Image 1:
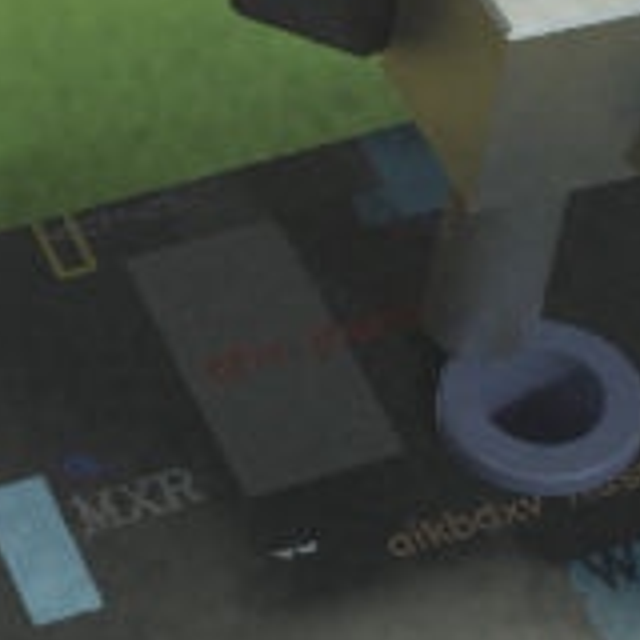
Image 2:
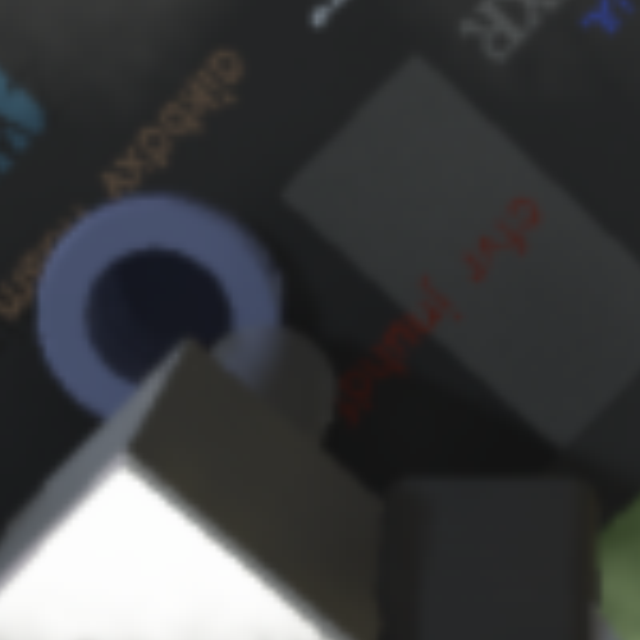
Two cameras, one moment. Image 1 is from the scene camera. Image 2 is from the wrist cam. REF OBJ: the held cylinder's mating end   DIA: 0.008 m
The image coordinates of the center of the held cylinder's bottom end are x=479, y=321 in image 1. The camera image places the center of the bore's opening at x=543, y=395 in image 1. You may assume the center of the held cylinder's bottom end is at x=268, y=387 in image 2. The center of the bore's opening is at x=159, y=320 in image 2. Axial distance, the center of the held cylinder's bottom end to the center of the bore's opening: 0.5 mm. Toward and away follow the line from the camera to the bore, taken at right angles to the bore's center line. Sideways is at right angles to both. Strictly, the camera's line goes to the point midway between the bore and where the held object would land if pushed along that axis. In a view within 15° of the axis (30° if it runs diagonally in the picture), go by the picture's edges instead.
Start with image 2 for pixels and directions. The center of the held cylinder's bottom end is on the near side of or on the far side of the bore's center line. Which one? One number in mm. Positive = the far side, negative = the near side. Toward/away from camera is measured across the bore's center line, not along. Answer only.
+0.2
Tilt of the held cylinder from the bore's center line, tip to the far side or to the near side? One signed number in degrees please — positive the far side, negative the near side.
-5
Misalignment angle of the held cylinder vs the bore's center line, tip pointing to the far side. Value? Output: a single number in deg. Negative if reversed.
-5
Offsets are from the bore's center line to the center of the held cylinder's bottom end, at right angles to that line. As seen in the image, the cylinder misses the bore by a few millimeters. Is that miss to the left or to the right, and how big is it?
To the right, 7.5 mm
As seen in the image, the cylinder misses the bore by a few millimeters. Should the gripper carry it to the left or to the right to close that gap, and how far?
To the left, 7.5 mm
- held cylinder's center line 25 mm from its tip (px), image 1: x=538, y=52
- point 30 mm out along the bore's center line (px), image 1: x=595, y=88
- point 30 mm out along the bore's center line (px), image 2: x=41, y=490
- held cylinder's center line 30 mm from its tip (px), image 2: x=164, y=618
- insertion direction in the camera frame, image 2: [-0.03, -0.29, 0.96]
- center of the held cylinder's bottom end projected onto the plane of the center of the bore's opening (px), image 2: x=269, y=385
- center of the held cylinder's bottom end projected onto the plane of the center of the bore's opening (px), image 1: x=478, y=325
